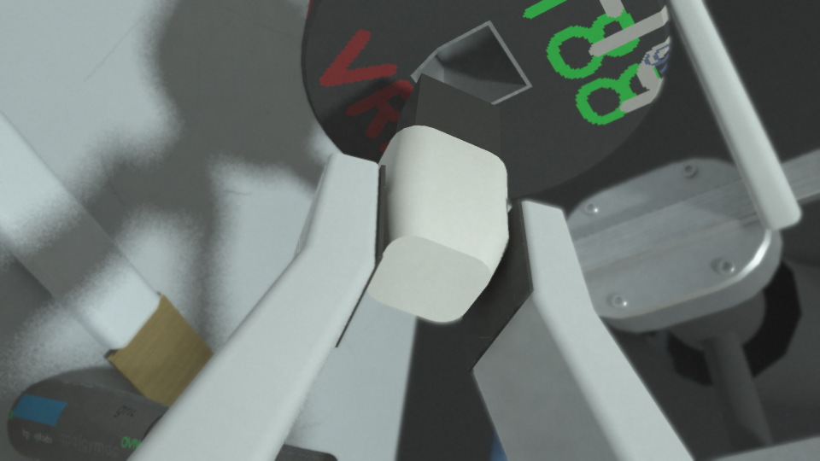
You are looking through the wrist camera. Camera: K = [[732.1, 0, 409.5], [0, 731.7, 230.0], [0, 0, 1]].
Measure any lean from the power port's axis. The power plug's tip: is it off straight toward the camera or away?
Away, by 7°.

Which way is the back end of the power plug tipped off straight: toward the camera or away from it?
The back end is tipped toward the camera.

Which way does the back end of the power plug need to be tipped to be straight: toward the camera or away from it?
The back end needs to be tipped away from the camera.

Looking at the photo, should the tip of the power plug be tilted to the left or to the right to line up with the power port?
To the left.

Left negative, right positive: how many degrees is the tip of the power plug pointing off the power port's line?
3°

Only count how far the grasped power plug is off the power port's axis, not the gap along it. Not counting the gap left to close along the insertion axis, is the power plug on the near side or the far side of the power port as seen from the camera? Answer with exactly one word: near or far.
far

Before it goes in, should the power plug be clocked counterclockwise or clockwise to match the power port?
clockwise

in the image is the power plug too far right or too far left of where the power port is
too far left

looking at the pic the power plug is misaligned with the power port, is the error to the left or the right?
to the left
